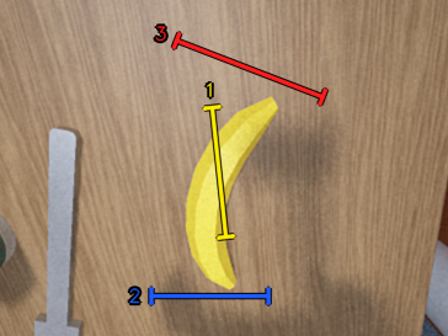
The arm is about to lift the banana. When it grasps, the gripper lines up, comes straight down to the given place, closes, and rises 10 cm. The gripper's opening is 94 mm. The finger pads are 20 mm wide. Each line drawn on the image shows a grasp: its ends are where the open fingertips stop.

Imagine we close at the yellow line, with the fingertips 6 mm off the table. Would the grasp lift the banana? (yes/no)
no
